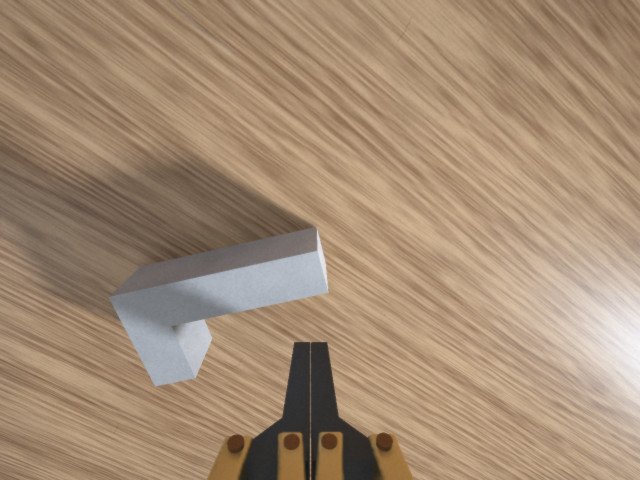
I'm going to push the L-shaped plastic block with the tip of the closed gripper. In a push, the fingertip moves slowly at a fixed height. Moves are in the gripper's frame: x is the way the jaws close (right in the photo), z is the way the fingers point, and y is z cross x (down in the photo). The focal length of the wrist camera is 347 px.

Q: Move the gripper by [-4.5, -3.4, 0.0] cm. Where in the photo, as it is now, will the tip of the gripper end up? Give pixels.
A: [187, 282]

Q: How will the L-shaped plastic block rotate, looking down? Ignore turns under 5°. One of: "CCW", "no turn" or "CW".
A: CCW

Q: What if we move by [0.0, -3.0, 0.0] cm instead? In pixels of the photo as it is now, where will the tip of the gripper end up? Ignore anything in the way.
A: [310, 291]
